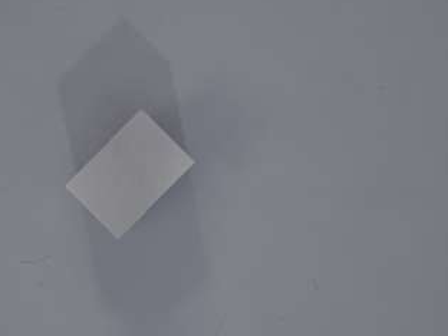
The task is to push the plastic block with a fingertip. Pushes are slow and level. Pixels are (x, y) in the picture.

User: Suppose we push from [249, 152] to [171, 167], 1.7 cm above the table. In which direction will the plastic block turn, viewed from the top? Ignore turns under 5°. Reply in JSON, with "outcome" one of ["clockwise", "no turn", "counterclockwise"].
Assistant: {"outcome": "no turn"}
